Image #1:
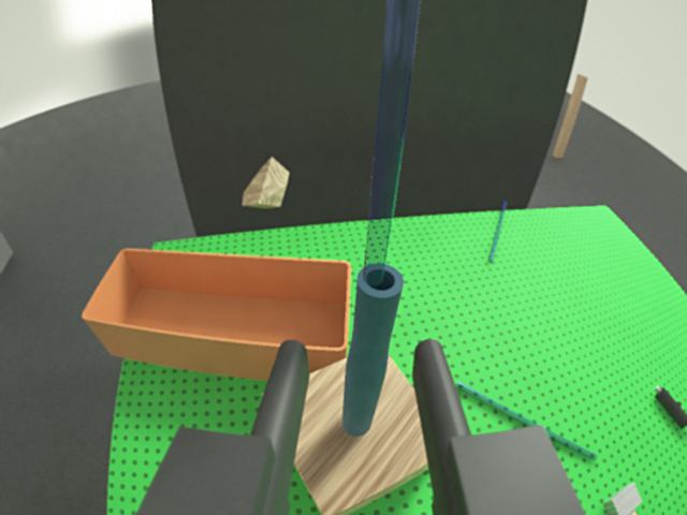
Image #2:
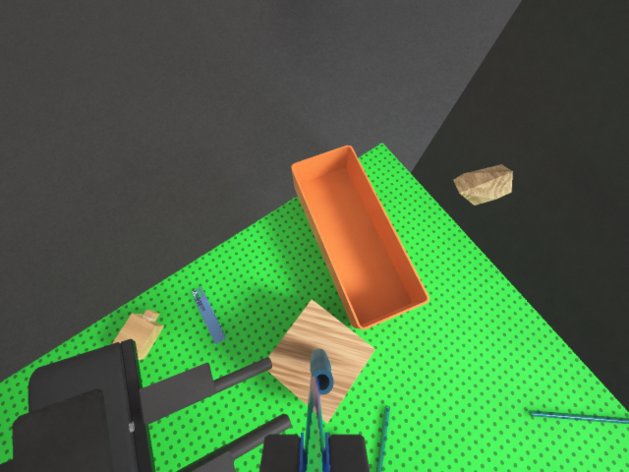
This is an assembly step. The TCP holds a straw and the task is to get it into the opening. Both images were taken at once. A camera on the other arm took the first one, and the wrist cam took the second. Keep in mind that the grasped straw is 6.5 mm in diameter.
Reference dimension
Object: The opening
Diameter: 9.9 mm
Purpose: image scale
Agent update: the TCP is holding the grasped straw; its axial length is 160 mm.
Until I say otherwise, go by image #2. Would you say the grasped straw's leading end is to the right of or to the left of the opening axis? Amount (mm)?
5 mm left

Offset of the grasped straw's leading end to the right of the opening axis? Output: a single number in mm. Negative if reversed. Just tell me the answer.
-5

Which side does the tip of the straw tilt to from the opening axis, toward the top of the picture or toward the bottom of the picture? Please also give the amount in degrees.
0°

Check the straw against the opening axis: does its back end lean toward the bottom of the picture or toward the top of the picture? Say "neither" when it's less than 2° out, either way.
neither

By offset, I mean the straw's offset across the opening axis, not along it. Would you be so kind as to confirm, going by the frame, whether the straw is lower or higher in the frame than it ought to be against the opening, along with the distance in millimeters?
Higher, 1 mm

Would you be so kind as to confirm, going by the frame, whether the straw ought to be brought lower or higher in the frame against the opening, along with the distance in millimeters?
Lower, 1 mm
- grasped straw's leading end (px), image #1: (372, 278)
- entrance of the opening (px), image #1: (380, 279)
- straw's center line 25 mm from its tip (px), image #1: (381, 211)
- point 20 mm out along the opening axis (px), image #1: (387, 232)
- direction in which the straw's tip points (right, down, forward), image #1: [-0.05, 0.73, 0.68]
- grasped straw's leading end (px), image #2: (314, 381)
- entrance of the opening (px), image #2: (322, 382)
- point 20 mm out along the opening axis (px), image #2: (323, 388)
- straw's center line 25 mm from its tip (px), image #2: (314, 390)
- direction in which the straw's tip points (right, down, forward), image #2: [0.00, 0.30, 0.95]
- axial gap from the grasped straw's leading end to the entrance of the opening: 5 mm
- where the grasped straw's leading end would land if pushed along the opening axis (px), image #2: (314, 380)
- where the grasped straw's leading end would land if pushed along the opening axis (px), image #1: (371, 289)
